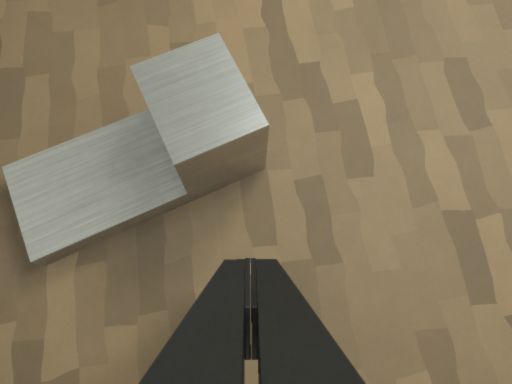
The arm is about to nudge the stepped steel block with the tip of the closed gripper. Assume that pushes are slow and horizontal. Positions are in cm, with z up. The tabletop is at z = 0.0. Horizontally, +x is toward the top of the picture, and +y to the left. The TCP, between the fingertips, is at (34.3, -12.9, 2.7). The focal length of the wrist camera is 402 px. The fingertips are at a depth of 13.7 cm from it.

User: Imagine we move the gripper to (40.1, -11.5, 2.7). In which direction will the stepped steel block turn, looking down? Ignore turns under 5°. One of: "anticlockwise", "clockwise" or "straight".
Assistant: anticlockwise

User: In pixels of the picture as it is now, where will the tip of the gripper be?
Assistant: (213, 126)
